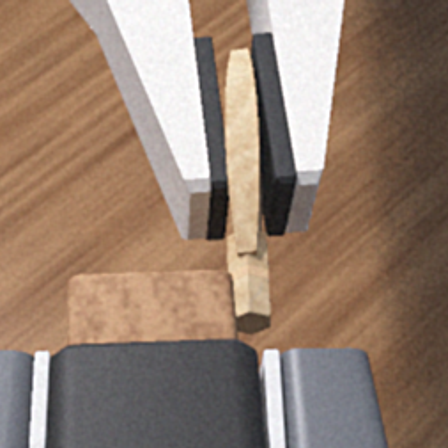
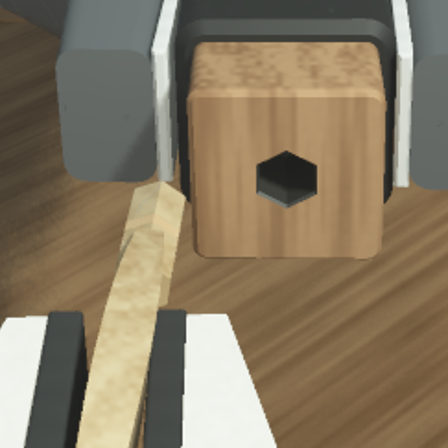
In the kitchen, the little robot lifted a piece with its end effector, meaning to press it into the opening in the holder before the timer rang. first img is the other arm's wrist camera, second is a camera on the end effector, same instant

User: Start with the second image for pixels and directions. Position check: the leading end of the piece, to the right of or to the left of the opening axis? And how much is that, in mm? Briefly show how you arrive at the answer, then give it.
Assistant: Leading end at (158, 203), opening at (286, 179)
Gap along the axis ≈ 0.2 mm
Pushed straight in, it lands at (159, 201)
Its miss has a component of 125.7 px to the left
Scale that way ≈ 13.66 px/mm
Offset = 125.7 / 13.66 = 9.2 mm
So: 9.2 mm left
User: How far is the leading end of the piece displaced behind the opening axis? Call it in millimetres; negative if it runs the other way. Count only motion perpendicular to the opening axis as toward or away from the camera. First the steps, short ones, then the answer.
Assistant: The second image: leading end at (158, 203), opening at (286, 179)
The first image: leading end at (250, 323), opening at (150, 317)
Let g be the gap along the axis, d the offset away from the second image's camera, and s the offset to the right in the second image
s ≈ -9.2 mm
In the second image it looks 1.7 mm out along the axis: 0.58 g + 0.81 d + 0.07 s = 1.7
In the first image it looks -0.9 mm out along the axis: 0.84 g - 0.54 d - 0.03 s = -0.9
Solving: g = 0.3 mm, d = 2.7 mm
So: 2.7
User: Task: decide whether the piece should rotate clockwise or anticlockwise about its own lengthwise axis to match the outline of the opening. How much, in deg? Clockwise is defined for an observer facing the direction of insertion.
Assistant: 9° anticlockwise
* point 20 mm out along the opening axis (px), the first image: (144, 147)
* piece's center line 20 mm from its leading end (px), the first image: (244, 155)
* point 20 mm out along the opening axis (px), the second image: (289, 382)
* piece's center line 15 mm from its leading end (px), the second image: (128, 348)
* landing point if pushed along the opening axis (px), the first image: (250, 325)
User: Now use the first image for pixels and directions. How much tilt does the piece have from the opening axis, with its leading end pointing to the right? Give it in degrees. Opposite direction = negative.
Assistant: -3
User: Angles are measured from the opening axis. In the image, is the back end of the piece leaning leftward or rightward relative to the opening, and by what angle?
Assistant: Rightward, 3°
